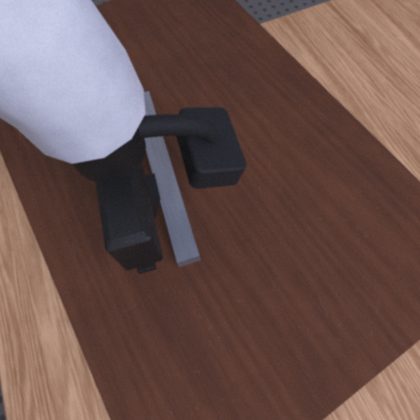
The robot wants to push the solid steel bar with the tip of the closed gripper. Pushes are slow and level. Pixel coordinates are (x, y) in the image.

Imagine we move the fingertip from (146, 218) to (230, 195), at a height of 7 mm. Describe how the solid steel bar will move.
It slides, and turns counterclockwise by about 35° (seen from above).

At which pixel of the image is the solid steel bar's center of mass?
(162, 169)

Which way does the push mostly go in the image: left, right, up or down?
right
